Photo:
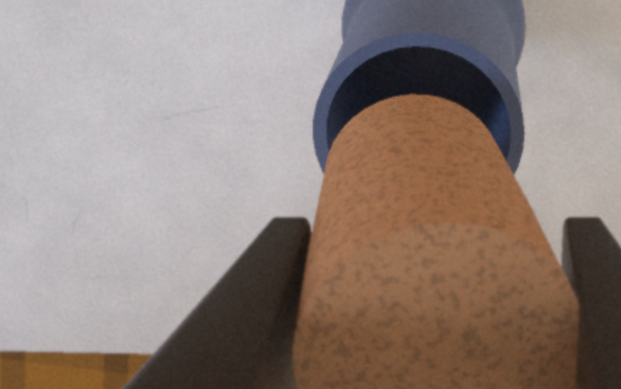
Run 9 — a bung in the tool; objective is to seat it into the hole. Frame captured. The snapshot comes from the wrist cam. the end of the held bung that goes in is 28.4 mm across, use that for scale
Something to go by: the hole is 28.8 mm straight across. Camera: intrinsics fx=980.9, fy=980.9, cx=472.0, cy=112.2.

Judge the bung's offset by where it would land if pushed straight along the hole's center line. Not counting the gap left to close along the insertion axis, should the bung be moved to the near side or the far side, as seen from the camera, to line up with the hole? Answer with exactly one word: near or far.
near

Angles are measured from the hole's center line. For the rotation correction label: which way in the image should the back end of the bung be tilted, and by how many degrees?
Left, 7°

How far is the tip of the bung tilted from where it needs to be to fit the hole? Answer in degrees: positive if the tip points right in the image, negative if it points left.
-7°
